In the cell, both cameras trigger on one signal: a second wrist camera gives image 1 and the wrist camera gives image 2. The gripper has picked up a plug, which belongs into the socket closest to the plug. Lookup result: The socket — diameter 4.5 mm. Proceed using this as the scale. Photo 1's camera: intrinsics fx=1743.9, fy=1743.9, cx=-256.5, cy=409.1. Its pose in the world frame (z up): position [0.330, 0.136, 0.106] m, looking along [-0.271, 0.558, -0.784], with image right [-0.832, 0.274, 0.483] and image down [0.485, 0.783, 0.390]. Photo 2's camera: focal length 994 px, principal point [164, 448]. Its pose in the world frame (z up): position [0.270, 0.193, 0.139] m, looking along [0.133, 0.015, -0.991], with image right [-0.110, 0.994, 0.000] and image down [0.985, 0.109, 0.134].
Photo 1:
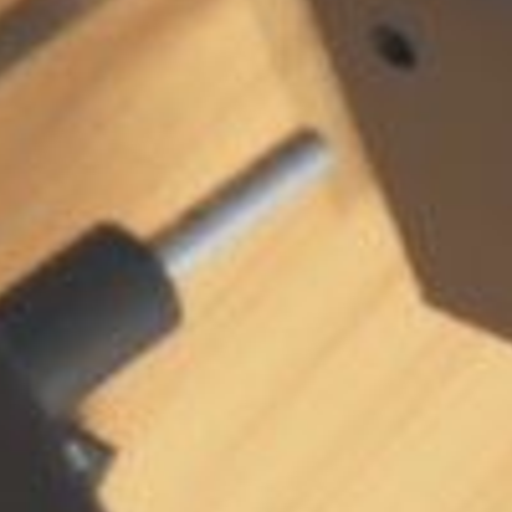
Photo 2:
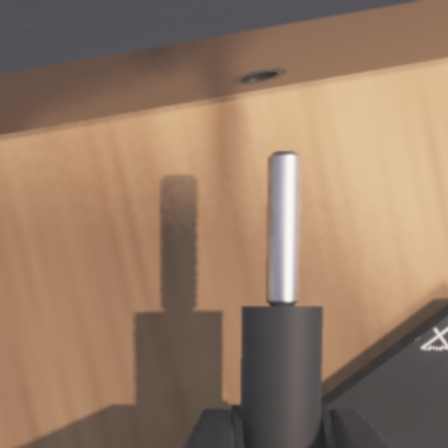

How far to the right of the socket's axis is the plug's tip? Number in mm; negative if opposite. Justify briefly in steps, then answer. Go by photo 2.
Tip at [284, 152], socket at [259, 76]
Gap along the axis ≈ 9.1 mm
Pushed straight in, it lands at [273, 73]
Its miss has a component of 14.2 px to the right
Scale that way ≈ 8.63 px/mm
Offset = 14.2 / 8.63 = 1.6 mm
Final answer: 1.6

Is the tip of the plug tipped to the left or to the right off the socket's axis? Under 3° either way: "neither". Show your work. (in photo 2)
Tip at [284, 152]
30 mm back along its center line: [280, 404]
If it were straight, that would be at [321, 401]
The difference has a component of 40.4 px to the left
At about 8.25 px/mm, that's 40.4 / 8.25 = 4.9 mm
Its back end leans asin(4.9 / 30) = 9° that way, so its tip points to the right
Final answer: Right
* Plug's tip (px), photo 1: [317, 143]
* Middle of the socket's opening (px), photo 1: [392, 46]
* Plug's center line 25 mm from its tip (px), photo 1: [62, 330]
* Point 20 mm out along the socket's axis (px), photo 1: [205, 225]
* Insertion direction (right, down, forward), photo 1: [0.73, -0.68, 0.11]
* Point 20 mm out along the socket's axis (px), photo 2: [284, 247]
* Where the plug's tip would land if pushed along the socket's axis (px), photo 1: [401, 63]
